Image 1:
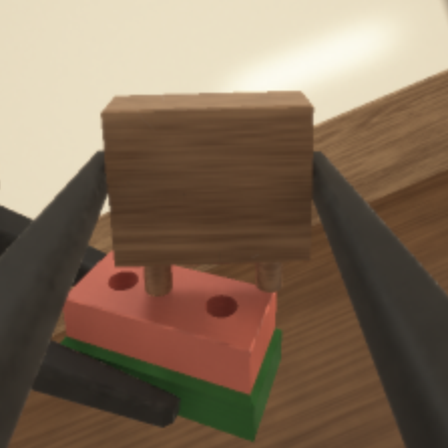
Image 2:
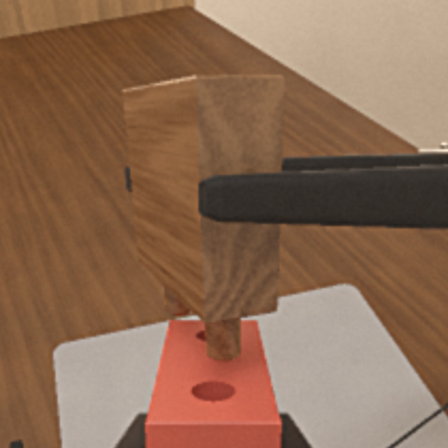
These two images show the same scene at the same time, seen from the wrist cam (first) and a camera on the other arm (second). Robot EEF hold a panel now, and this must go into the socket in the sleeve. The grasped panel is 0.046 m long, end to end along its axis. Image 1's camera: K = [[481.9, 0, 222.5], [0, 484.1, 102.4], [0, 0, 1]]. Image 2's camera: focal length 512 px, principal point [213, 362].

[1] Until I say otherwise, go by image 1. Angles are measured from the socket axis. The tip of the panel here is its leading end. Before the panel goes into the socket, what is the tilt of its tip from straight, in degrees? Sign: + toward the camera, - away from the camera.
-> +2°
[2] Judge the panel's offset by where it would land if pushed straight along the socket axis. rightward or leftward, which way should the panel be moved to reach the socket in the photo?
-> leftward
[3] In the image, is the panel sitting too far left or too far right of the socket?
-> Right
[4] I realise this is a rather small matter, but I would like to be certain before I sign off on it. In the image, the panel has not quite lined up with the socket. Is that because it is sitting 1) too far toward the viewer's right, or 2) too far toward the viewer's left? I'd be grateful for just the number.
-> 1
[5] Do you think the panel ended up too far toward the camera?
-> Yes
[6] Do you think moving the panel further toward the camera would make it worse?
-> Yes
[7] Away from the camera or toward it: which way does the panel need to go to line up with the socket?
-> away
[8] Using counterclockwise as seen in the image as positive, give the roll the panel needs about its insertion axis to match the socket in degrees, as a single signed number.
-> -22
